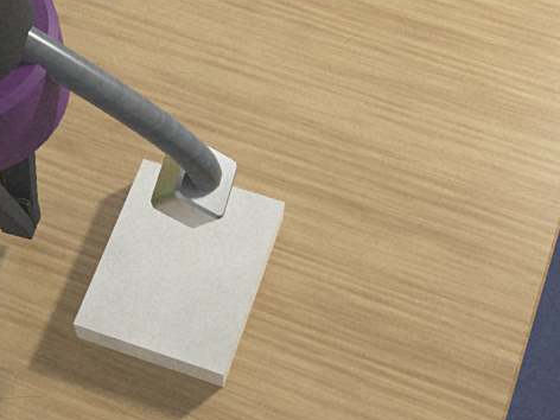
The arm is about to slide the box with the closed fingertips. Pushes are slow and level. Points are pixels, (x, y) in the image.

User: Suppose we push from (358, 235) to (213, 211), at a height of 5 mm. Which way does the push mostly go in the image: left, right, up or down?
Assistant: left

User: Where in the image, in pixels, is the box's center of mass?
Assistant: (182, 269)

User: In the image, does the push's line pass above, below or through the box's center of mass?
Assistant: Above it

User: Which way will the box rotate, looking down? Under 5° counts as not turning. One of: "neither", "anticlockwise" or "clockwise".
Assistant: anticlockwise
